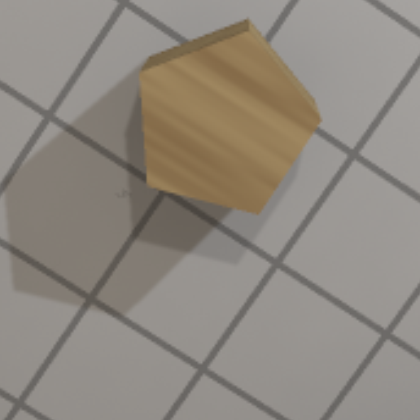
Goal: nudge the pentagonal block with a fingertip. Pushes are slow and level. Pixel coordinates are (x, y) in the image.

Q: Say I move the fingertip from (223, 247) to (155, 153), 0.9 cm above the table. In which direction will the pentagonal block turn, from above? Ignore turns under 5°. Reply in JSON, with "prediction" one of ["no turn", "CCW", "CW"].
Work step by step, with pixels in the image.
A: In the image, it goes mostly up.
The center of mass is at (224, 114).
The push's line passes left of the center of mass.
Pushing up, left of the center of mass, turns it clockwise.
Answer: {"prediction": "CW"}
